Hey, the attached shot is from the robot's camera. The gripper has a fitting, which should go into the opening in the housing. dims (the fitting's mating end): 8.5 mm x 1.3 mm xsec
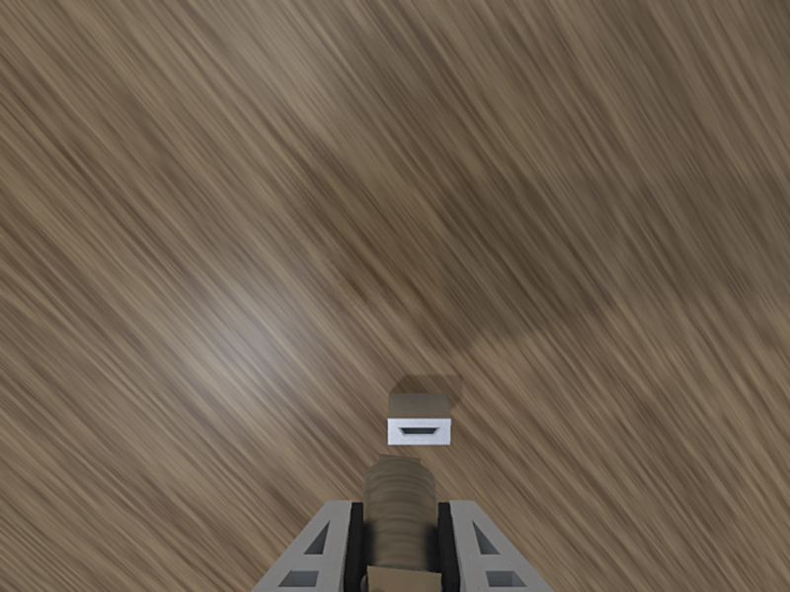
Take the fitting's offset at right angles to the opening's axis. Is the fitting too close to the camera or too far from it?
Too close
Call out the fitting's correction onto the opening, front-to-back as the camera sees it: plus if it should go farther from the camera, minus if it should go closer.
+4.4 mm
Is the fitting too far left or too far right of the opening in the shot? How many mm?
Left, 4.7 mm
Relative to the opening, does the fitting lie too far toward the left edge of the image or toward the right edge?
It lies too far toward the left edge.
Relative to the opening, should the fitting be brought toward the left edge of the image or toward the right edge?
It should be brought toward the right edge.
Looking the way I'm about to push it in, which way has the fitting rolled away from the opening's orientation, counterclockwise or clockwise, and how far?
Clockwise, 7°.
